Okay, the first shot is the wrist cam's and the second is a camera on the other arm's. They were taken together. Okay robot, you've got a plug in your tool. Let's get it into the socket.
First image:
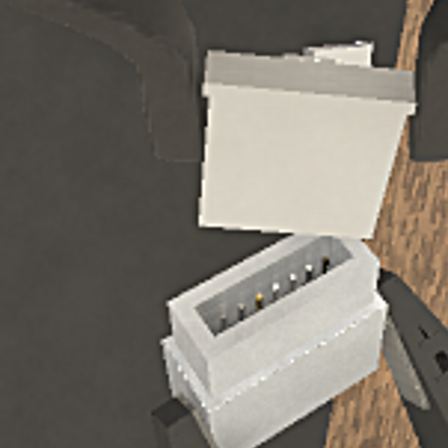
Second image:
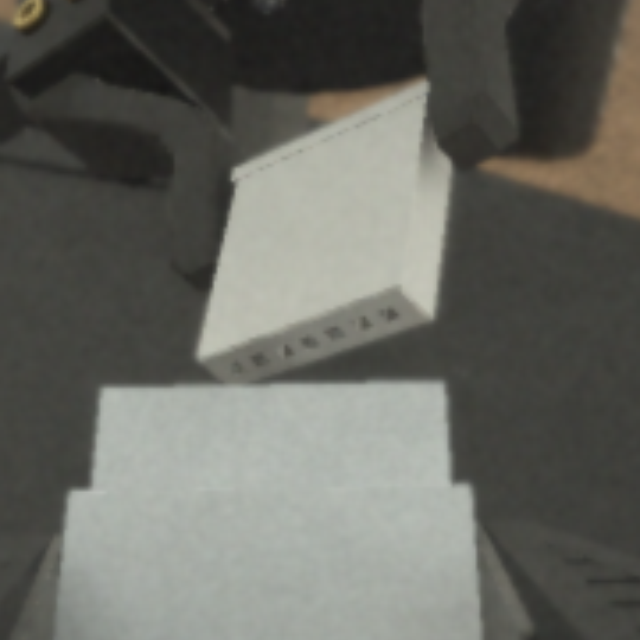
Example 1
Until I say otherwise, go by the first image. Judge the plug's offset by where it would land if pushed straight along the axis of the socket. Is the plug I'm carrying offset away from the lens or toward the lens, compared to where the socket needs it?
It's offset away from the lens.
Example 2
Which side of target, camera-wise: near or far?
Far.
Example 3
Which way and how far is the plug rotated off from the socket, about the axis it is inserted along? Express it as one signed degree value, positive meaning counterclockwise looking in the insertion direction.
-34°
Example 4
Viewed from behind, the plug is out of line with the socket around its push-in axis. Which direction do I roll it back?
Counterclockwise
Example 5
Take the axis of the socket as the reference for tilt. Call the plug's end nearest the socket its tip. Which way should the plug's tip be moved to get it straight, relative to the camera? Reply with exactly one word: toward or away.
away
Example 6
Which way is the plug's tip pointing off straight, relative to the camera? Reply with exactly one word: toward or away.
toward
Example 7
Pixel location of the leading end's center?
(285, 218)
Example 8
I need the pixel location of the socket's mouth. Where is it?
(275, 281)
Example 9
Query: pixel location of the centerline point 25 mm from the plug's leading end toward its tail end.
(309, 87)
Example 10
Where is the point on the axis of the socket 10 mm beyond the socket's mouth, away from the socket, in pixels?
(275, 242)
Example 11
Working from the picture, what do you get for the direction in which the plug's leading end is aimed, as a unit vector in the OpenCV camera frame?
[-0.13, 0.71, 0.69]
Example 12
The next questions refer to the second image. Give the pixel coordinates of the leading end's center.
(309, 342)
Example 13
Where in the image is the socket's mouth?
(274, 423)
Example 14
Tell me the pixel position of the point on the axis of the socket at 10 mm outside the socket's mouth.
(276, 336)
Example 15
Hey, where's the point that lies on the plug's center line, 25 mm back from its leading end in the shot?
(343, 156)
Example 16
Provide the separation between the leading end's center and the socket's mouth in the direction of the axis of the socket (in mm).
10.9 mm
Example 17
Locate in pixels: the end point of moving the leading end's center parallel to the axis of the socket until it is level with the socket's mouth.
(309, 435)
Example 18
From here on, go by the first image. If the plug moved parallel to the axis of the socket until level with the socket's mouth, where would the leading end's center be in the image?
(285, 261)
